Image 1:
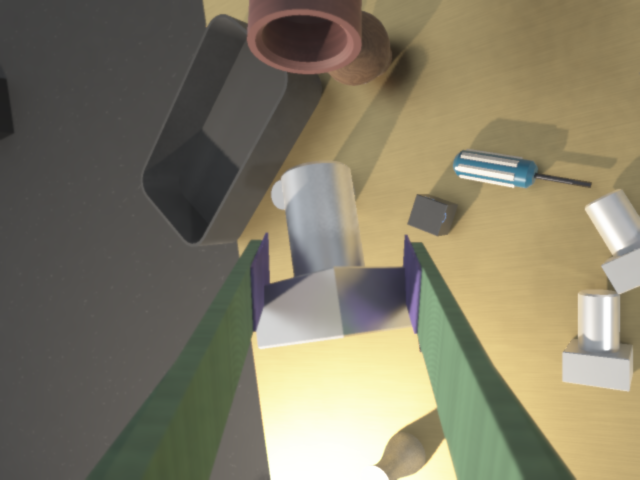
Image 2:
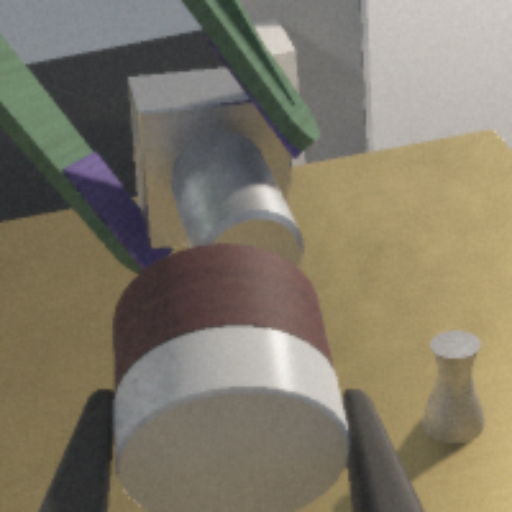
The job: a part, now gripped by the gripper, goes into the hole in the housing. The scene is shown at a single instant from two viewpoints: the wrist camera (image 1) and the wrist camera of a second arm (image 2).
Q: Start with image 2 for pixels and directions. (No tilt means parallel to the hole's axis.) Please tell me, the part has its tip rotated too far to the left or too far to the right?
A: Too far to the right.

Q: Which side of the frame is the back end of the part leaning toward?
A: Left

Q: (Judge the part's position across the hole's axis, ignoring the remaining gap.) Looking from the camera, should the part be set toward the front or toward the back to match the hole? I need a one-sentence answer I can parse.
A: It should be set toward the front.

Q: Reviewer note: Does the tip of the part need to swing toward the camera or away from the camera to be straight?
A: The tip needs to swing 5.4° away from the camera.

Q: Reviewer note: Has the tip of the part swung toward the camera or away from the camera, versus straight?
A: The tip has swung 5.4° toward the camera.
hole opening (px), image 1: (304, 45)
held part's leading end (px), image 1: (315, 171)
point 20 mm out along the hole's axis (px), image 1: (302, 112)
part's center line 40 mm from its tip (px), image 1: (333, 302)
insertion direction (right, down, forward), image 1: [0.01, -0.98, 0.18]
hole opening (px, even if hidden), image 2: (216, 325)
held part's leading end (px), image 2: (252, 262)
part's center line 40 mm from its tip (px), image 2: (212, 160)
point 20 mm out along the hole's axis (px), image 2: (206, 241)
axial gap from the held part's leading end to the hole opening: 31.1 mm
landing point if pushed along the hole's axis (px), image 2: (272, 385)
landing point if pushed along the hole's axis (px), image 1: (317, 76)
